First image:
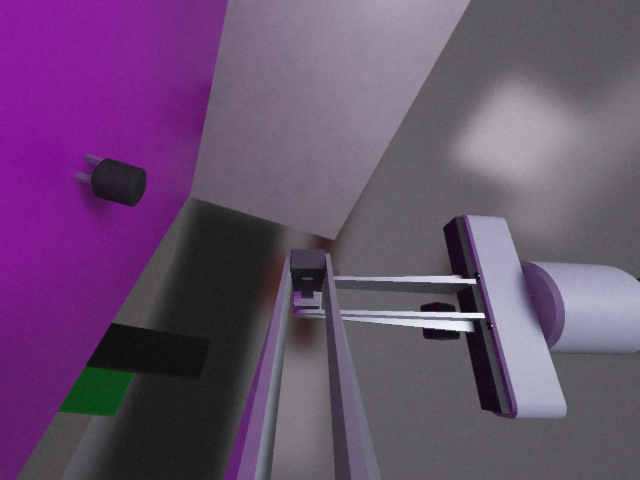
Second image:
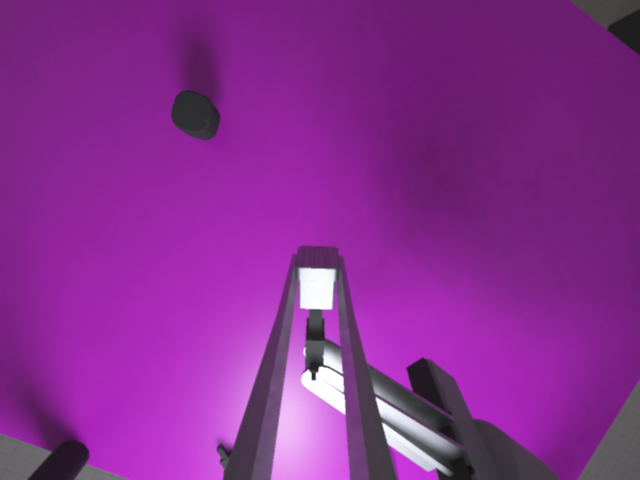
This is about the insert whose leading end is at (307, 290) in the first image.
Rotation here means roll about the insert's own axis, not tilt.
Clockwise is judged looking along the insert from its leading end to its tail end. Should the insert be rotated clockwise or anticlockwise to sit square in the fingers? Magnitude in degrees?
0°

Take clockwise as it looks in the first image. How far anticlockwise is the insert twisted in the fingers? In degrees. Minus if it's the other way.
0
